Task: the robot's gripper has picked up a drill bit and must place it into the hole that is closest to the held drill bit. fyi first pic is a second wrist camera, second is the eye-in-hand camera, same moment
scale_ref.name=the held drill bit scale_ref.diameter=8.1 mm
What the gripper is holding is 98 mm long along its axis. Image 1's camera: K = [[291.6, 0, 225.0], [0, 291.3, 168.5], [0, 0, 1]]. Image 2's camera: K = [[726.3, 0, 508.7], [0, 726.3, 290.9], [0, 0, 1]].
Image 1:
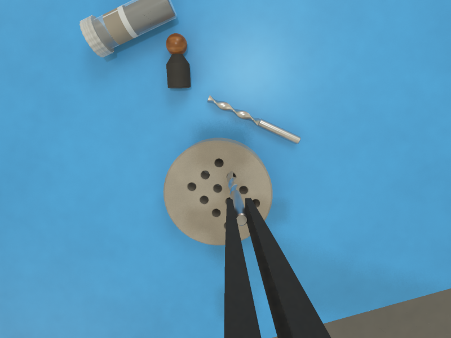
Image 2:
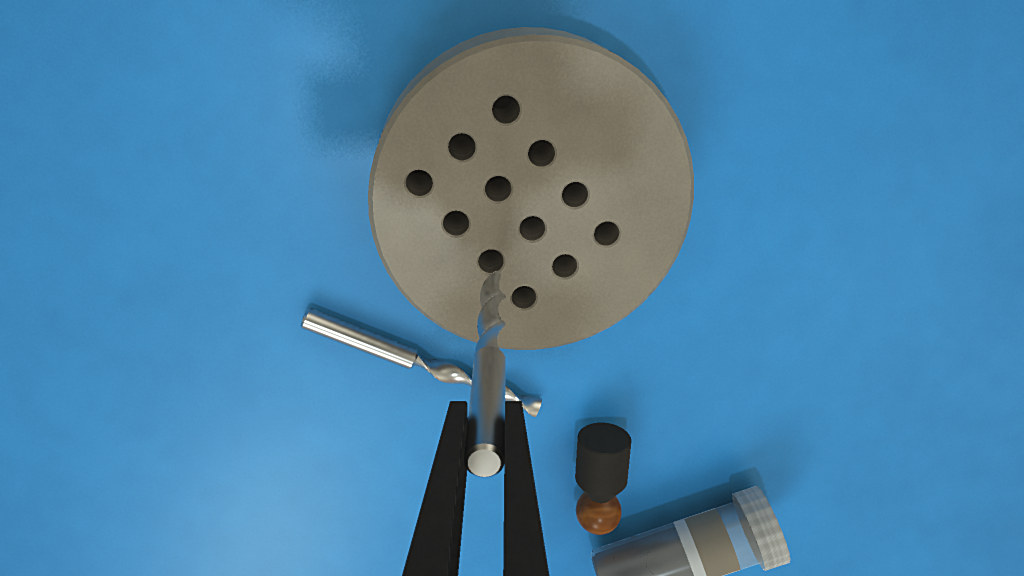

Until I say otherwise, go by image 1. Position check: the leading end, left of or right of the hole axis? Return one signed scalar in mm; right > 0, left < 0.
-1
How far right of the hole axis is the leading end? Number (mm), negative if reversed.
-1
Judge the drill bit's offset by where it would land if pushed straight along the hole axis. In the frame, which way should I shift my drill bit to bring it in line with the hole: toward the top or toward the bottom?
bottom
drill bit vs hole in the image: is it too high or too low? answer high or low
high
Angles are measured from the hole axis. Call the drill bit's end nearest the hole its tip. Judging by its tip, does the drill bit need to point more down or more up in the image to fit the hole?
down
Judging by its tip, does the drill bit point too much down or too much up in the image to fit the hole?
up
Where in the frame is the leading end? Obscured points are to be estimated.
[230, 175]
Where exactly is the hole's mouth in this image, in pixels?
[231, 176]
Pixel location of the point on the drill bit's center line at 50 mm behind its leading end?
[235, 193]
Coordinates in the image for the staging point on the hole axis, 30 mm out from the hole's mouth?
[230, 185]
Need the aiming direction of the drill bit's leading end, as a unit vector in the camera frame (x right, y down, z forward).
[-0.05, -0.25, 0.97]
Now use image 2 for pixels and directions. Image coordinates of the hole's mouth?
[491, 261]
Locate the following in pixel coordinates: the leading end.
[493, 281]
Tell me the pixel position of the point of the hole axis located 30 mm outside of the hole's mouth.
[497, 301]
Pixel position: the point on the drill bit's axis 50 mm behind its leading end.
[490, 352]
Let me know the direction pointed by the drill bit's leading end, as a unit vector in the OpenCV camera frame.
[0.00, -0.38, 0.93]
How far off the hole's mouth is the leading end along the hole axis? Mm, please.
8 mm
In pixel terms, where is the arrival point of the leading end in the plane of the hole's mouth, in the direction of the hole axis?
[492, 271]
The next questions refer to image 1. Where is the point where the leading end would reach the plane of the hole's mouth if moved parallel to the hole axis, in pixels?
[230, 173]
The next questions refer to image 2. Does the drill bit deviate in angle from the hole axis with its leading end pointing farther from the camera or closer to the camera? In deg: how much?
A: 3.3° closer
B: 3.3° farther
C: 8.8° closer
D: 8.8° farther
B
